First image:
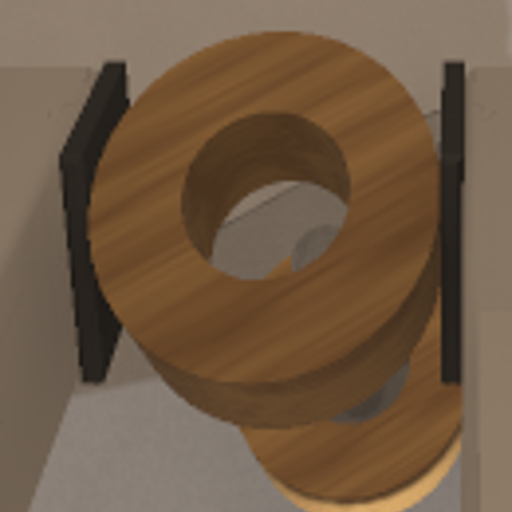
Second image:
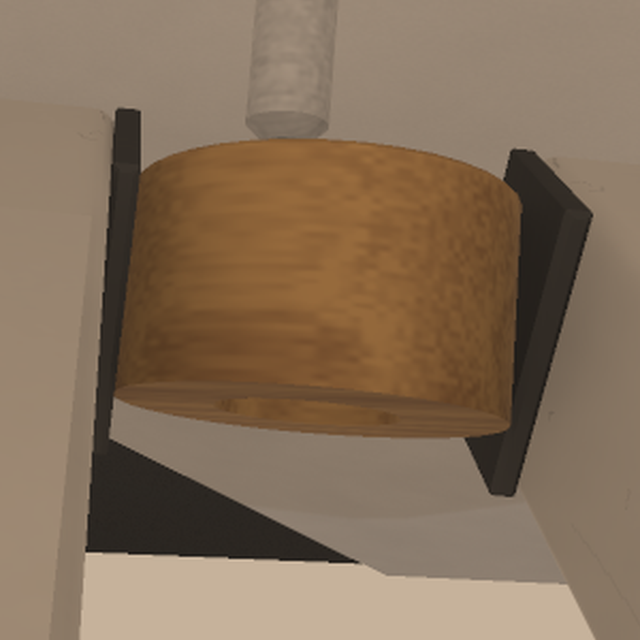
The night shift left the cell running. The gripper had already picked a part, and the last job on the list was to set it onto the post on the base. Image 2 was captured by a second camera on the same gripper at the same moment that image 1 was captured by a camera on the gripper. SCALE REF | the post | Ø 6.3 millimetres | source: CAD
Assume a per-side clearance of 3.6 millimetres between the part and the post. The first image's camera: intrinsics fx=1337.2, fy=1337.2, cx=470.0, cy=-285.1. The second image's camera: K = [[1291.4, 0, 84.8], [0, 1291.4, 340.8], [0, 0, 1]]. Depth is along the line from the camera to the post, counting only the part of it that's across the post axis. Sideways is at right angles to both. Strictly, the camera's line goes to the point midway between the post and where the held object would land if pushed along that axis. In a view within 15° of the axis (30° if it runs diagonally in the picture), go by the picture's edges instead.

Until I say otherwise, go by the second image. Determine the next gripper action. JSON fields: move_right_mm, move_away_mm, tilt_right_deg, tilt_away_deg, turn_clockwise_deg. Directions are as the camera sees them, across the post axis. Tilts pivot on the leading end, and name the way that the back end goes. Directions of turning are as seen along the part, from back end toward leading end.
{"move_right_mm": -3.0, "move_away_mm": 1.1, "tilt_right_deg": 0, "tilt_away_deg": 0, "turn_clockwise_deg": 0}
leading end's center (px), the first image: (287, 256)
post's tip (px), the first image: (323, 254)
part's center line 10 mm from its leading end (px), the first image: (274, 217)
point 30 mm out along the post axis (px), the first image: (289, 125)
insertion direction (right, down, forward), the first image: [0.00, 0.63, 0.78]
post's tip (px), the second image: (285, 144)
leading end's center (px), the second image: (322, 199)
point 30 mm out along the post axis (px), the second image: (253, 545)
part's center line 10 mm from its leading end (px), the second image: (312, 332)
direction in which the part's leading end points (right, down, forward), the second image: [0.10, -0.98, 0.16]
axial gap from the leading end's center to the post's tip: 4 mm
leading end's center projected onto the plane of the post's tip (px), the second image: (326, 141)
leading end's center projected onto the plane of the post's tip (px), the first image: (292, 271)

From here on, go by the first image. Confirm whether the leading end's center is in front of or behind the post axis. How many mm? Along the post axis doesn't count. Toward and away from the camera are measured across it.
0 mm

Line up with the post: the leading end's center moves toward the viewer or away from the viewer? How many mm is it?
0 mm
